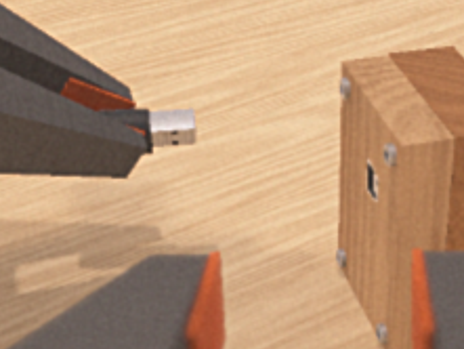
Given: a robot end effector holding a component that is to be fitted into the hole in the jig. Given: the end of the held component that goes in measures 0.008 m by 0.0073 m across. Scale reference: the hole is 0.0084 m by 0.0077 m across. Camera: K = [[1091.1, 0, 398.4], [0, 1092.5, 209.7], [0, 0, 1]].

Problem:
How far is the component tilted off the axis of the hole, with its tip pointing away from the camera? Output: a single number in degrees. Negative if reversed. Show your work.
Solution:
If it were straight, the component would be seen about 82° from end-on
It's seen about 92° from end-on
Its back end leans 92 - 82 = 10° away from the camera, so its tip points towards the camera
Answer: -10
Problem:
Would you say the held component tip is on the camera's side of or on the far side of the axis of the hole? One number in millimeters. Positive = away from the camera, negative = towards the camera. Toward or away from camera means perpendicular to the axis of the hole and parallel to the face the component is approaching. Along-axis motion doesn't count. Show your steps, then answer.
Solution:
Tip at (195, 128), hole at (372, 182)
Gap along the axis ≈ 38.2 mm
Pushed straight in, it lands at (328, 110)
Its miss has a component of 33.5 px away from the camera
Scale that way ≈ 1.02 px/mm
Offset = 33.5 / 1.02 = 32.8 mm
Answer: 32.8
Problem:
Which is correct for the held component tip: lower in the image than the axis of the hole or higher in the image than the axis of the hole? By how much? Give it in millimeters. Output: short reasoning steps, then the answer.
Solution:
Tip at (195, 128), hole at (372, 182)
Gap along the axis ≈ 38.2 mm
Pushed straight in, it lands at (328, 110)
Its miss has a component of 77.0 px up in the image
Scale that way ≈ 3.68 px/mm
Offset = 77.0 / 3.68 = 20.9 mm
Answer: 20.9 mm higher
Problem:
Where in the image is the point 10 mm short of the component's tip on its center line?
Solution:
(158, 130)
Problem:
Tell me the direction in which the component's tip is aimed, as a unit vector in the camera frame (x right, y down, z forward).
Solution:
[0.99, -0.08, 0.15]
